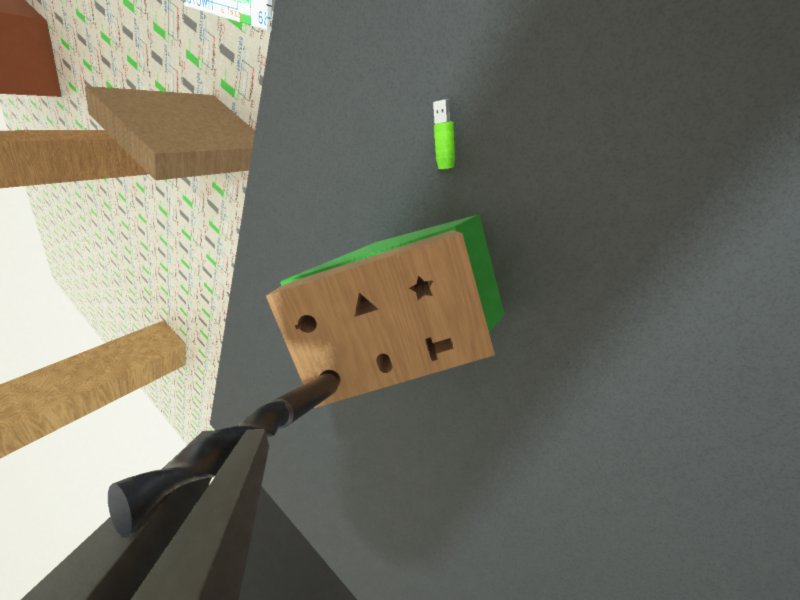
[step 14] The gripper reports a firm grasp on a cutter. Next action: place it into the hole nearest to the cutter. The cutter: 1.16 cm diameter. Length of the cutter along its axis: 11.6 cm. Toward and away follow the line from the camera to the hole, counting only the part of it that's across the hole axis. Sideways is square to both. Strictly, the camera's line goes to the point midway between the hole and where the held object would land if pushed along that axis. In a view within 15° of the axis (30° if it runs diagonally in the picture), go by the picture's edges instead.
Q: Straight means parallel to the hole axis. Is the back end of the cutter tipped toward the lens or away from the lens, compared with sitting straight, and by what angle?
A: Toward the lens, 10°
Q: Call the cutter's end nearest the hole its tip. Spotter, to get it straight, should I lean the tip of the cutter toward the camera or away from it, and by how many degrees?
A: Toward the camera, 10°
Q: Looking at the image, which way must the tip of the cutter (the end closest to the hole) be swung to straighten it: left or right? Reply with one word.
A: left
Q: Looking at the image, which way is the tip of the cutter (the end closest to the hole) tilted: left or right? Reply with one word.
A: right
